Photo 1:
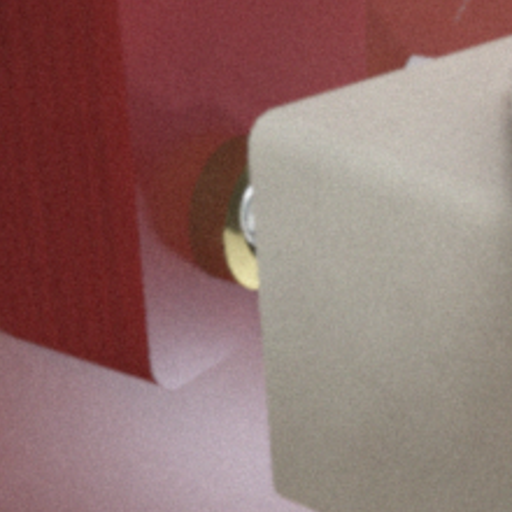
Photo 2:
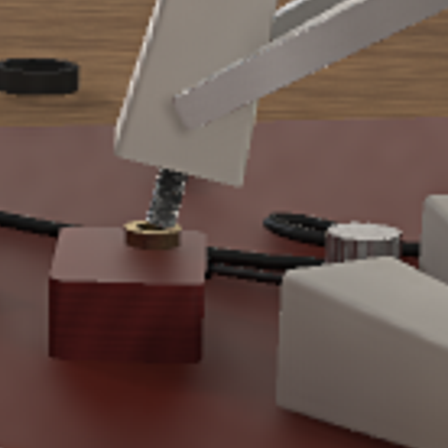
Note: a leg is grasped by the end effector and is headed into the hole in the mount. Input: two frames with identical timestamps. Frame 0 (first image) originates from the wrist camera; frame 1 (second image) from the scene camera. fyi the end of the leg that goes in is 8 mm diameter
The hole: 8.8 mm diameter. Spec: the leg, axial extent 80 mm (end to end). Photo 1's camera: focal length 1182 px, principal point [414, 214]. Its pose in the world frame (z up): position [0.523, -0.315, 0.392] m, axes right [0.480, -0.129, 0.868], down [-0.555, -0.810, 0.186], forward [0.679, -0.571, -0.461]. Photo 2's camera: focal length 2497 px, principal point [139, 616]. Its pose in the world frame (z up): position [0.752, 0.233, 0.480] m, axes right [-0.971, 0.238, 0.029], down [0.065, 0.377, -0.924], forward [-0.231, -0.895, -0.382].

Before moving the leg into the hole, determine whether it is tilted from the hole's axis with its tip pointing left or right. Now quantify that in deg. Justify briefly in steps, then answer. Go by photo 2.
Tip at [160, 223]
50 mm back along its center line: [209, 32]
If it were straight, that would be at [166, 25]
The difference has a component of 43.0 px right
At about 4.03 px/mm, that's 43.0 / 4.03 = 10.7 mm
Its rear end leans asin(10.7 / 50) = 12° that way, so its tip points left
Answer: Left, 12°

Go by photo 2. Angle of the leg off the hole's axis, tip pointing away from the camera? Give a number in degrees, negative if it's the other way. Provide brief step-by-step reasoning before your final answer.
If it were straight, the leg would be seen about 77° from end-on
It's seen about 76° from end-on
Its rear end leans 77 - 76 = 1° towards the camera, so its tip points away from the camera
Answer: 1

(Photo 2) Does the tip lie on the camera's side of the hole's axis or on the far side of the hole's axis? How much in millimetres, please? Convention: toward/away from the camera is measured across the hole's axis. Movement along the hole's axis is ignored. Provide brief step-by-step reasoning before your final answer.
Photo 2: tip at [160, 223], hole at [152, 226]
Photo 1: tip at [269, 207], hole at [271, 216]
Let g be the gap along the axis, d the offset away from photo 2's camera, and s the offset to the right in photo 2
s ≈ 1.9 mm
In photo 2 it looks 0.8 mm out along the axis: 0.97 g + 0.23 d = 0.8
In photo 1 it looks -0.8 mm across the axis (down is positive): 0.89 d + 0.46 s = -0.8
Solving: g = 1.3 mm, d = -1.9 mm
Answer: Camera's side, 1.9 mm
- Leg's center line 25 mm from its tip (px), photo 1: [474, 281]
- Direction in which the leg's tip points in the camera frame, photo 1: [-0.74, -0.25, 0.62]
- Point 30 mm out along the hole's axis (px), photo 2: [156, 109]
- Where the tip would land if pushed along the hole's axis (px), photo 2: [160, 228]
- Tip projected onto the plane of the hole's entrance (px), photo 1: [258, 204]
